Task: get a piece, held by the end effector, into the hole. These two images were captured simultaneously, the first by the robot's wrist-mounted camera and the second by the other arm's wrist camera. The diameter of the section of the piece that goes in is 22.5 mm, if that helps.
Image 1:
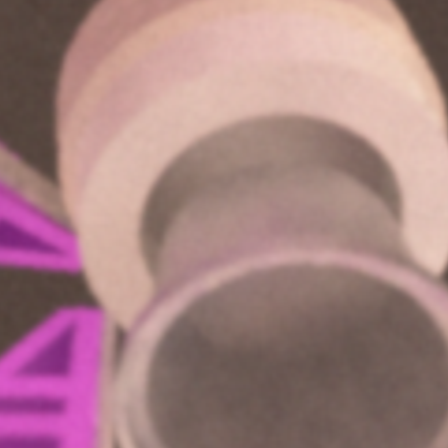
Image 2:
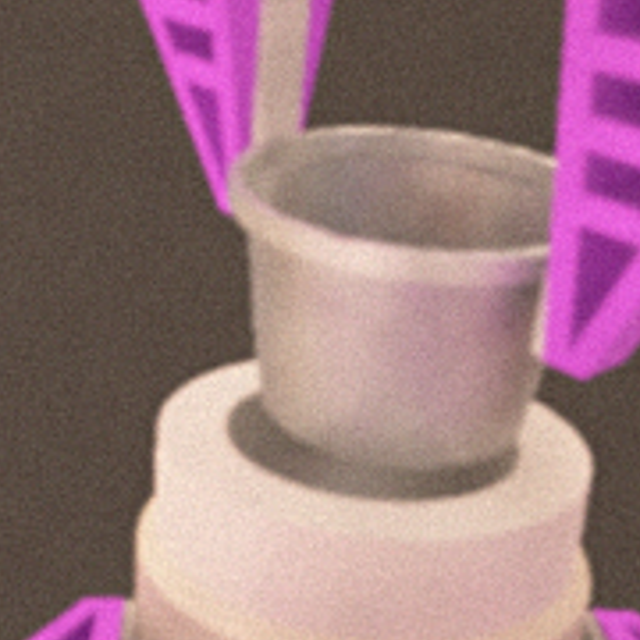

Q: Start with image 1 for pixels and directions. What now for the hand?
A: Swing the piece's tail end 4° right and 5° to the far side, pivoting on its leading end. Move the piece 2.9 mm to the near side. Then slide it straight in.
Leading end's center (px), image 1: (281, 266)
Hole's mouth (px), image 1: (271, 227)
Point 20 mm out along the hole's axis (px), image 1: (312, 379)
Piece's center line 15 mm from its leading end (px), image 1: (297, 372)
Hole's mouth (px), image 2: (371, 432)
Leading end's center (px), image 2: (390, 397)
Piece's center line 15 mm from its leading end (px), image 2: (412, 234)
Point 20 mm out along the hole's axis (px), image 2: (394, 201)
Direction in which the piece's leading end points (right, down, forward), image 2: [-0.05, 0.89, 0.46]
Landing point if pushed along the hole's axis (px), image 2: (387, 422)
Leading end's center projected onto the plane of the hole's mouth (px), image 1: (276, 250)
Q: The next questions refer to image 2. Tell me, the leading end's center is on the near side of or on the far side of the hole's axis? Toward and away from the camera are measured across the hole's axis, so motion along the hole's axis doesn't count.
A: Far side
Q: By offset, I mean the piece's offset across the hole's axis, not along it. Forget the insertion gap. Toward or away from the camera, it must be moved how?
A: Toward the camera
